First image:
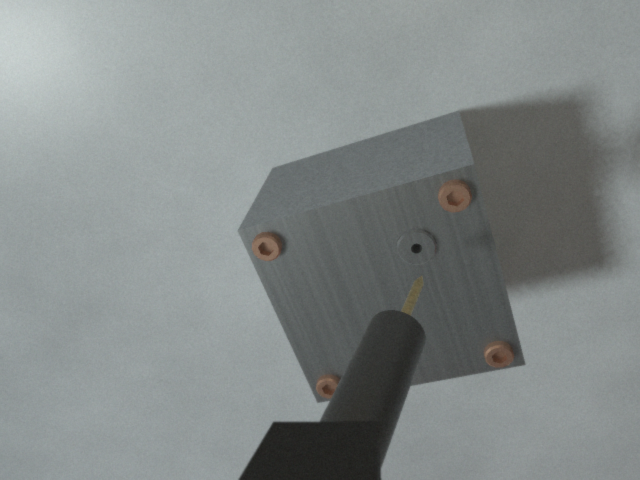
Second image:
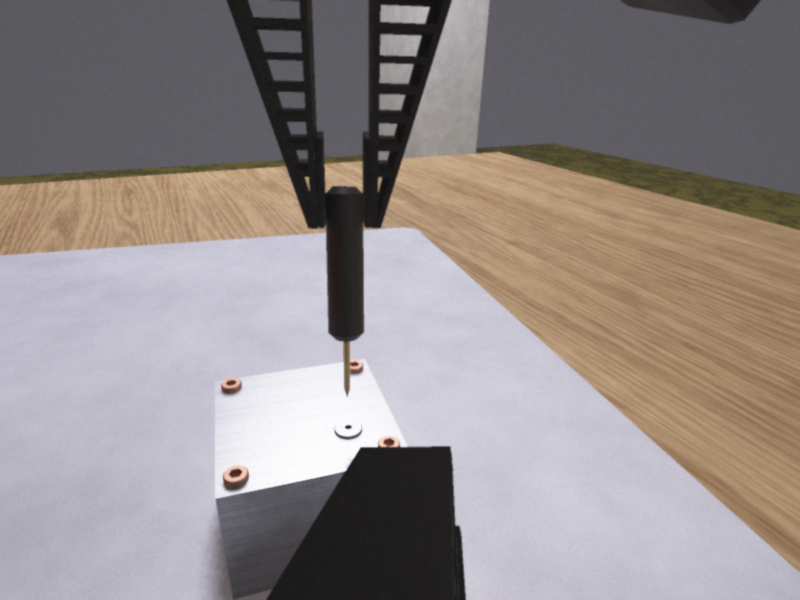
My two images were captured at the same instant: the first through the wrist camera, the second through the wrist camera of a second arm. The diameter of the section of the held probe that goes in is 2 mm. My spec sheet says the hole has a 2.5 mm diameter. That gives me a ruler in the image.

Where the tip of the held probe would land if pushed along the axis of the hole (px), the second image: [347, 429]
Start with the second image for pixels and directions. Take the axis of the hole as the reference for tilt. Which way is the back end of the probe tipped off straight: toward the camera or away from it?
The back end is tipped away from the camera.
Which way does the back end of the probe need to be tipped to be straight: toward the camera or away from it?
The back end needs to be tipped toward the camera.
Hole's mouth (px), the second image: [348, 427]
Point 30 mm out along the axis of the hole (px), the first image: [419, 328]
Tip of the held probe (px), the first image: [421, 276]
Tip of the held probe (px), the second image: [347, 397]
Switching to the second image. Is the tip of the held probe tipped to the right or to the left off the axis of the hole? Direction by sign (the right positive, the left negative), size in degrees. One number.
0
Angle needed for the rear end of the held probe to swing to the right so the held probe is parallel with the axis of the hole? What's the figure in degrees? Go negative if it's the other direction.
0
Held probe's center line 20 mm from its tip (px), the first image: [397, 333]
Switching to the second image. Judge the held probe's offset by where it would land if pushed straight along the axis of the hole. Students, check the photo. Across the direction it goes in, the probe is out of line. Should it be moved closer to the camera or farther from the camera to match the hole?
Farther
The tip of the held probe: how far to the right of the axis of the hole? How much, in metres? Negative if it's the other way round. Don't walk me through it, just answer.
-0.0001
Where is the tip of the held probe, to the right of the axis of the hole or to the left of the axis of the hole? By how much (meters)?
0.0001 m left
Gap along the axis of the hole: 0.0118 m
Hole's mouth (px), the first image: [416, 248]
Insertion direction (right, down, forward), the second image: [-0.03, 0.90, 0.43]
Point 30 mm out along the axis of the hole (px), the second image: [346, 343]
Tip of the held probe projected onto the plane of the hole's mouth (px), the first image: [420, 248]
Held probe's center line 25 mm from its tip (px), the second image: [346, 316]
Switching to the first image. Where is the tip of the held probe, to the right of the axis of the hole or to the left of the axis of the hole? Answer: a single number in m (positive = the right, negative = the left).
0.0009
